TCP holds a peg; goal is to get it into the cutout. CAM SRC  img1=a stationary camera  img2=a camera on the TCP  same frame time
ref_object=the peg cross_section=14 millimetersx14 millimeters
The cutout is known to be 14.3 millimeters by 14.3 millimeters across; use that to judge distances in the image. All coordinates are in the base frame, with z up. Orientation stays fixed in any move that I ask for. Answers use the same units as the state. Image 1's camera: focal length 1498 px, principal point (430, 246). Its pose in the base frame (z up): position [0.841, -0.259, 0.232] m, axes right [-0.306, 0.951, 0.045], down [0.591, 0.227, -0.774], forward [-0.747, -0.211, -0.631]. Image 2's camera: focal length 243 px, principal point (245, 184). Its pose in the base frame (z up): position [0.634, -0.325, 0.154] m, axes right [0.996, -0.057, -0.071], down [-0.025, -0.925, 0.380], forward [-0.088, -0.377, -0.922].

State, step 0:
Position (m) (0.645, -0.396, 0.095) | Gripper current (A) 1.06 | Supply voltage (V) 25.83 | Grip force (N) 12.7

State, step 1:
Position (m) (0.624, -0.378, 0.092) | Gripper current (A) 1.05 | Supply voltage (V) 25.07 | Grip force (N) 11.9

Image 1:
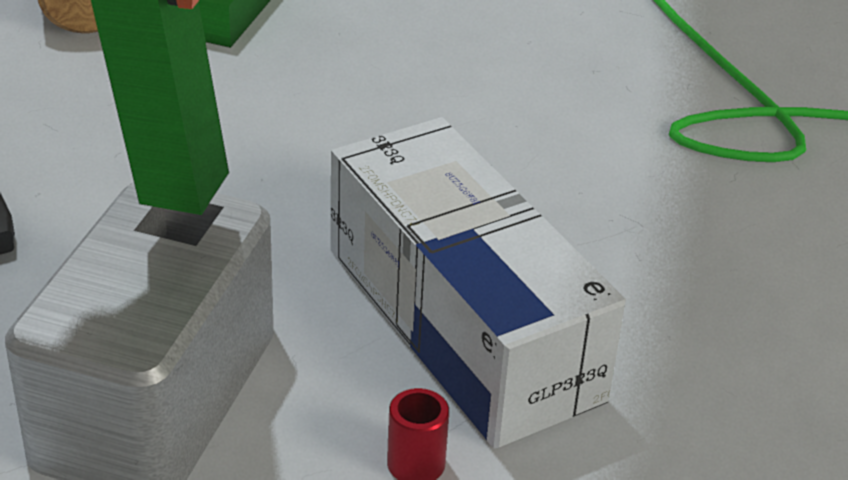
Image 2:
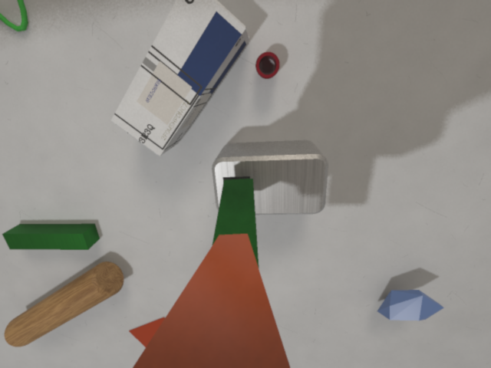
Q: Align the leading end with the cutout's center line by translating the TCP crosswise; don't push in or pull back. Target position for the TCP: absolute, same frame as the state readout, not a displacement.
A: (0.622, -0.381, 0.092)

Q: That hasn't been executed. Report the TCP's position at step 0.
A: (0.645, -0.396, 0.095)
